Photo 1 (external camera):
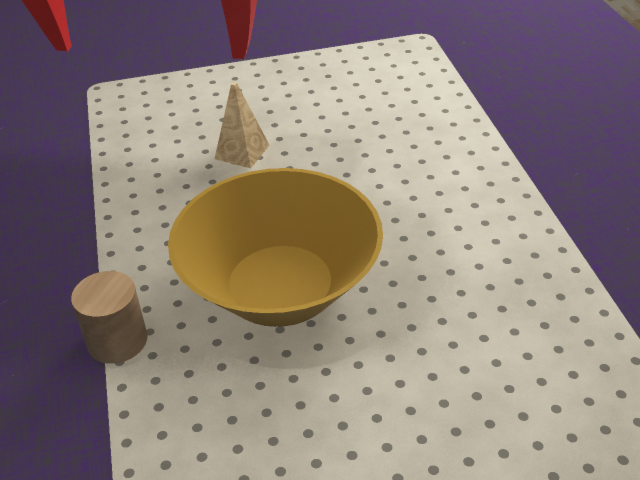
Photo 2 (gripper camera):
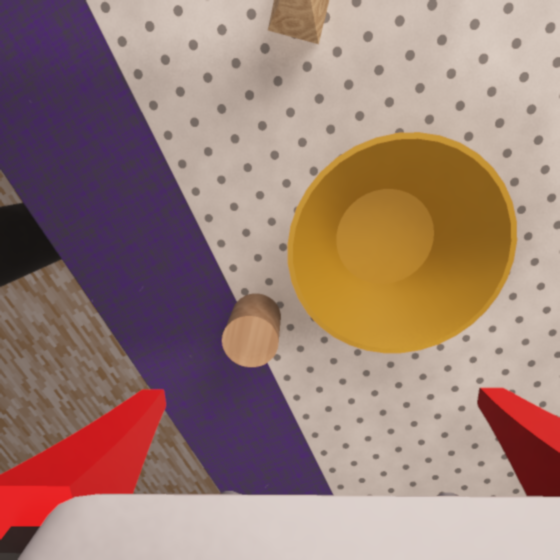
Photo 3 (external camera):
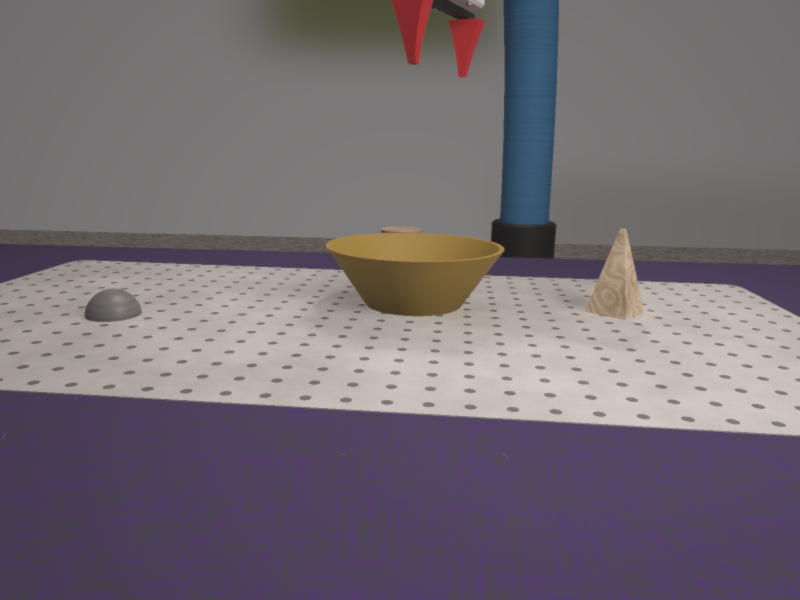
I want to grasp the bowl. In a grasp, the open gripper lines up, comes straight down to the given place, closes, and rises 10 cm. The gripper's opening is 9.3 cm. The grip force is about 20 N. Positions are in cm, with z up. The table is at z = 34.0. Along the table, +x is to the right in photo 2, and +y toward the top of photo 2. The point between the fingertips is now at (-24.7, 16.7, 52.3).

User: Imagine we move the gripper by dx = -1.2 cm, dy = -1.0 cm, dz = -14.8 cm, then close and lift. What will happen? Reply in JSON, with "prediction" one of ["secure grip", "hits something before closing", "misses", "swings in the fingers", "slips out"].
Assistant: {"prediction": "swings in the fingers"}
